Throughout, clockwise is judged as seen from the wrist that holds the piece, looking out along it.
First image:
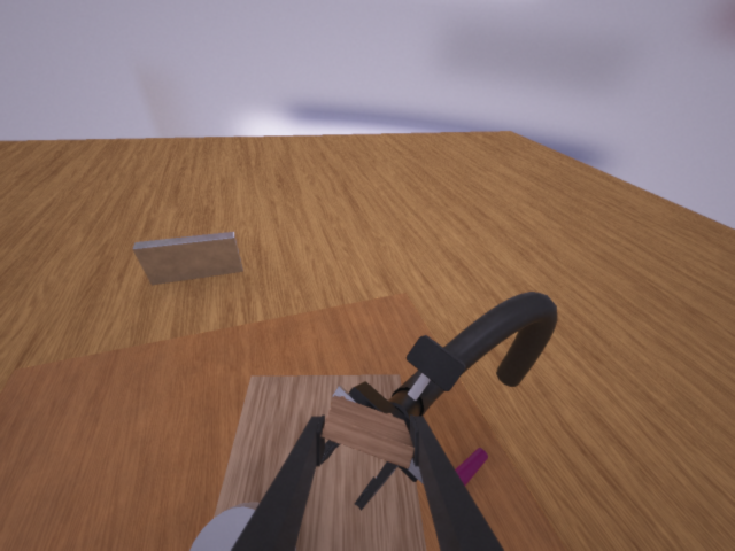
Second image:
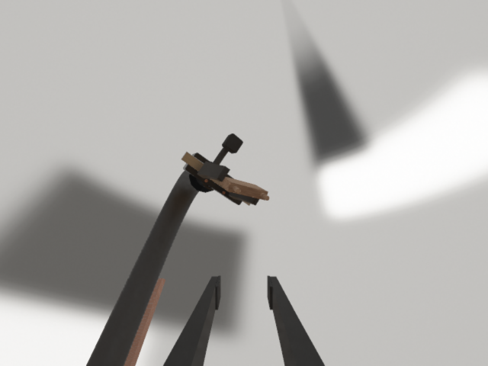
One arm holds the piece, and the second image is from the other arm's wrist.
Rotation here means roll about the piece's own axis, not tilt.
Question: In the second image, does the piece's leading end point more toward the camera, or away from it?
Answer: toward
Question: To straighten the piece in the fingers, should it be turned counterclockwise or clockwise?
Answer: counterclockwise
